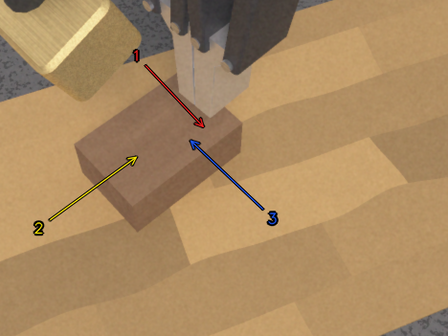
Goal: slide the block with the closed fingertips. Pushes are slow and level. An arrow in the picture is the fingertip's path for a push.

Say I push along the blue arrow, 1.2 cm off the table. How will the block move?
It slides, and turns counterclockwise by about 25° (seen from above).
